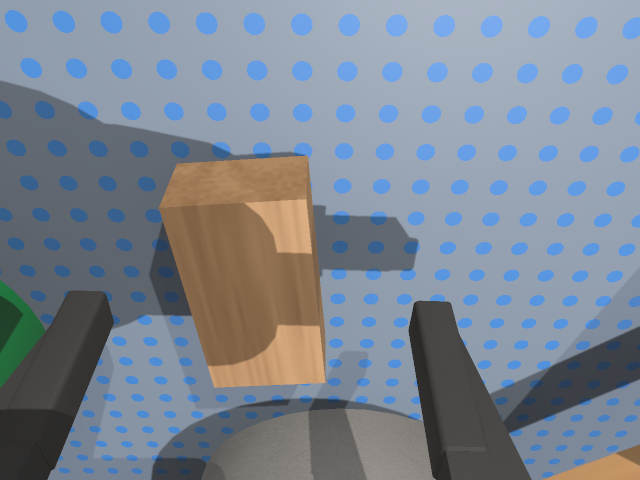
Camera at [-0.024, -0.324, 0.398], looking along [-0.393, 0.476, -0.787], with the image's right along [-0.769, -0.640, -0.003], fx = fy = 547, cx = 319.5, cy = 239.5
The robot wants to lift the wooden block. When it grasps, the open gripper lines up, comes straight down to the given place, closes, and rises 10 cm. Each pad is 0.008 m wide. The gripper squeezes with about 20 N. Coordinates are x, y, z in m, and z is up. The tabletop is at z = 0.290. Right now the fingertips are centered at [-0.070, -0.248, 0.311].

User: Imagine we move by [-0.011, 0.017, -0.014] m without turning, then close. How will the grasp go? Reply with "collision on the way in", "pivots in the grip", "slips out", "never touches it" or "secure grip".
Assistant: secure grip
